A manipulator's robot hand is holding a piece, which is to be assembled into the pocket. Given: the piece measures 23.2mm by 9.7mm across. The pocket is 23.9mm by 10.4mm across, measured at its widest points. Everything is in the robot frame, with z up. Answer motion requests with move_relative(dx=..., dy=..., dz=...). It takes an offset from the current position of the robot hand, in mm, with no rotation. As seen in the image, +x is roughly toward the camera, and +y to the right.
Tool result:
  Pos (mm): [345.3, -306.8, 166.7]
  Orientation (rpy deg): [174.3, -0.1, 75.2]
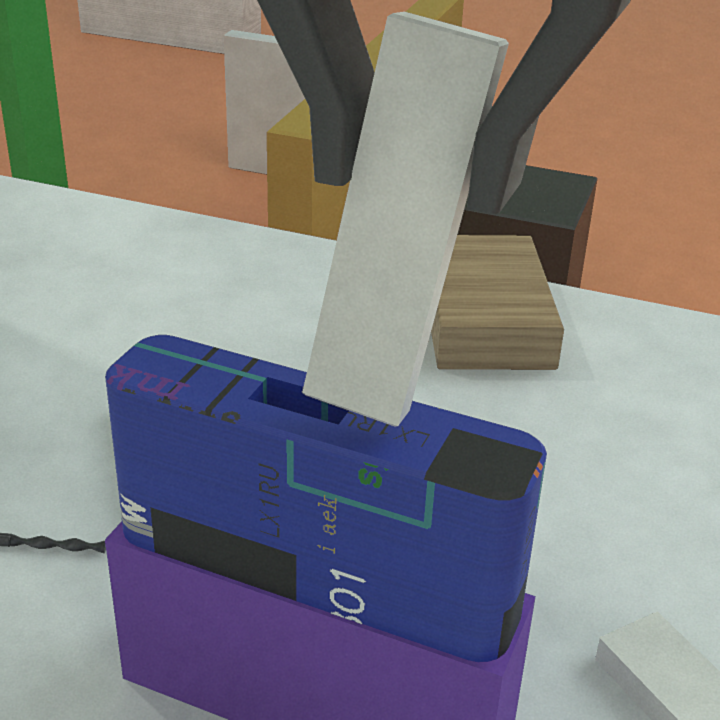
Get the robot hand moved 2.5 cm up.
move_relative(dx=0.0, dy=0.0, dz=25.0)
